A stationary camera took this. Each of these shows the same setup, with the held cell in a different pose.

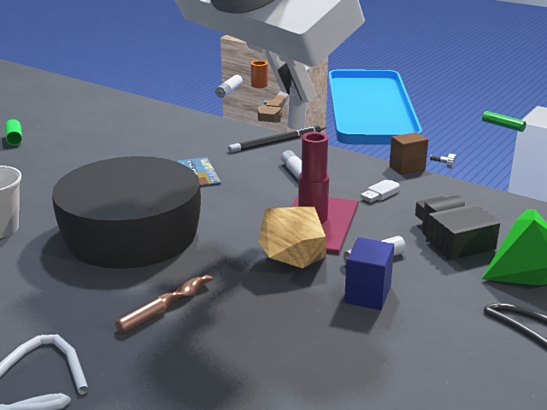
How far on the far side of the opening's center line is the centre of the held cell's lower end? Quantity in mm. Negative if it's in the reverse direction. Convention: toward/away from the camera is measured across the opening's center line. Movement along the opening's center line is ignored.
4
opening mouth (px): (315, 137)

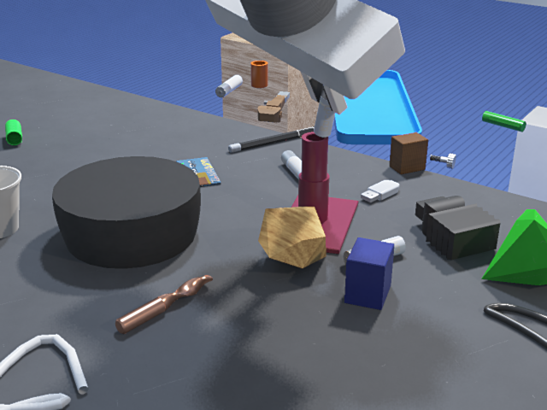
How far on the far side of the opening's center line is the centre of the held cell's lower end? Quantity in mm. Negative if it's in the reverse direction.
4
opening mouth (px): (315, 137)

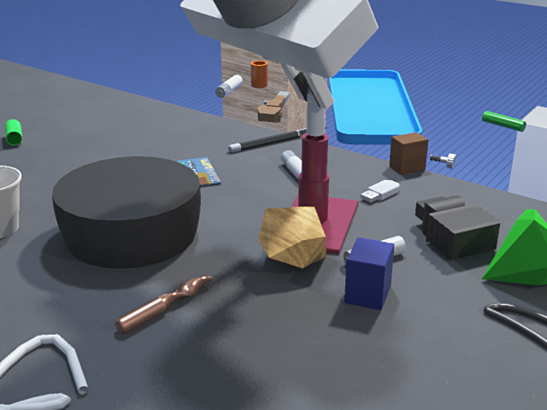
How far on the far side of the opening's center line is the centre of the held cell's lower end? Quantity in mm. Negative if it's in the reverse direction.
0
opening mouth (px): (315, 137)

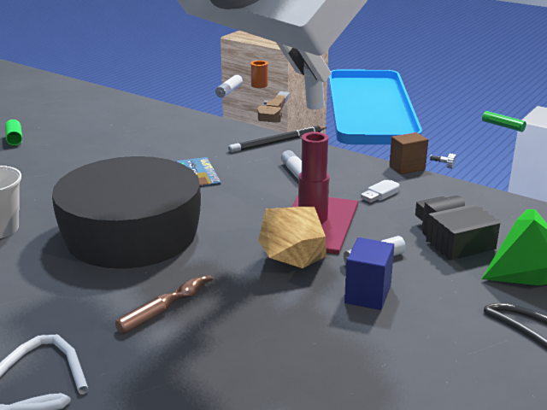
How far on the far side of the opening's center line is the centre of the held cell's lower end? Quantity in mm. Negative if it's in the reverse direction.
0
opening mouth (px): (315, 137)
